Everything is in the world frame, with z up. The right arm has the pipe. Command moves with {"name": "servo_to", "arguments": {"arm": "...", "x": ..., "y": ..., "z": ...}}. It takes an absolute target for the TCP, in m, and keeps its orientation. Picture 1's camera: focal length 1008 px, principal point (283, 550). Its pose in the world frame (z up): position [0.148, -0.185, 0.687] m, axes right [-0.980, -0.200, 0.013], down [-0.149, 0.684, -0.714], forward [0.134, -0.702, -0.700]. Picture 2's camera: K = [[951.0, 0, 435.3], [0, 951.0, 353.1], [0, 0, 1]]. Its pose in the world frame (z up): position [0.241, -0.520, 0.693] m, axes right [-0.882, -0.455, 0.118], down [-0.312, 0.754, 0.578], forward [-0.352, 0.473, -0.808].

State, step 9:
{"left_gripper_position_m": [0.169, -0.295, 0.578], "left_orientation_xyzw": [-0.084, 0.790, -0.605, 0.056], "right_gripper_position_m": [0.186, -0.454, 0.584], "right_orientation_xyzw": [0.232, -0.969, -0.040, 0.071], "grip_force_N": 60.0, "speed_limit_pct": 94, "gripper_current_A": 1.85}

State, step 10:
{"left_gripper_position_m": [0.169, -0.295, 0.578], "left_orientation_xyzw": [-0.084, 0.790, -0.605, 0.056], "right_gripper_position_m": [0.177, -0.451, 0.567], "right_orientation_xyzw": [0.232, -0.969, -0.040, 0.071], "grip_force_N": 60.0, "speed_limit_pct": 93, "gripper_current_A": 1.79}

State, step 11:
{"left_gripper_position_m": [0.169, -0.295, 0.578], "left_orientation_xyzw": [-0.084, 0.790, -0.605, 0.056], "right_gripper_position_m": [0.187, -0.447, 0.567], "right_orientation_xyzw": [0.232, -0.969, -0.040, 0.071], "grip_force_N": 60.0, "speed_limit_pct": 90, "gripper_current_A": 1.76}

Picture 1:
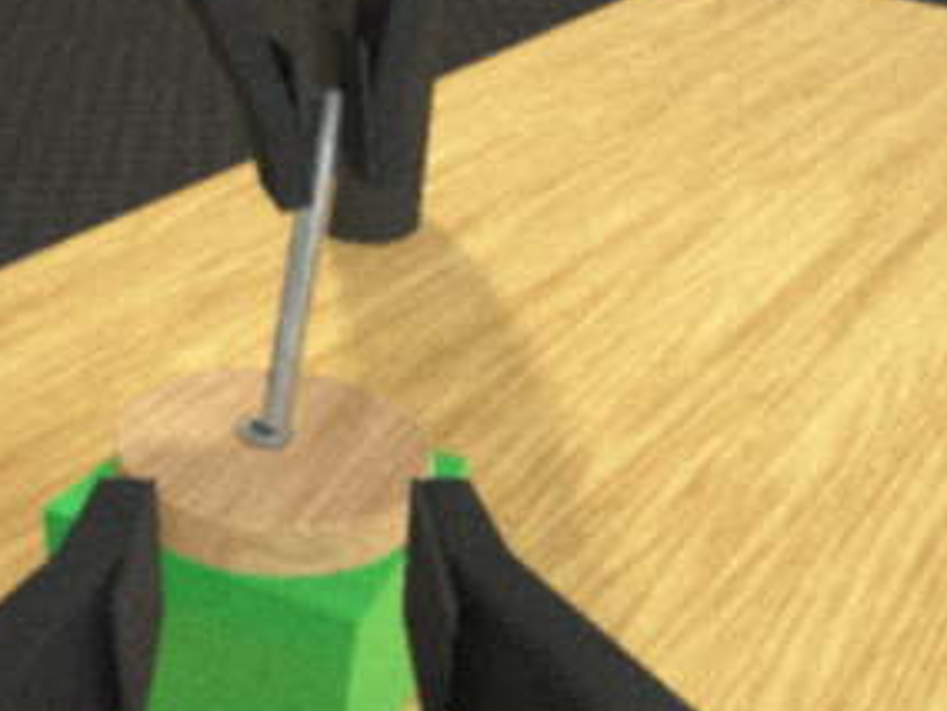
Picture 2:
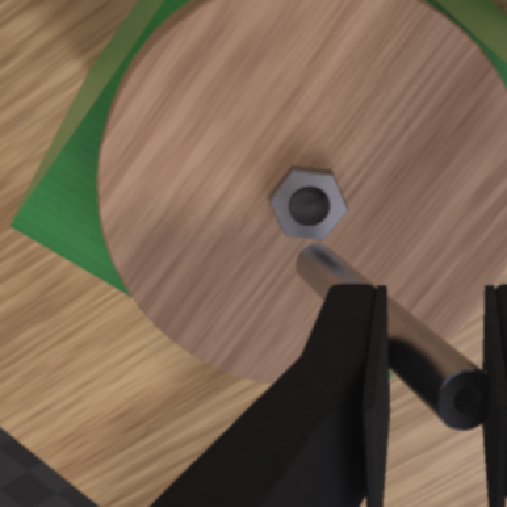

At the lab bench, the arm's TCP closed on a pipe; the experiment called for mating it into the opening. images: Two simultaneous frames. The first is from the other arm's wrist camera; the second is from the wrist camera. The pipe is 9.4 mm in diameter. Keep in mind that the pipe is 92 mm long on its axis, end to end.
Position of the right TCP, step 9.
[0.186, -0.454, 0.584]
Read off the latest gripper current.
1.76 A
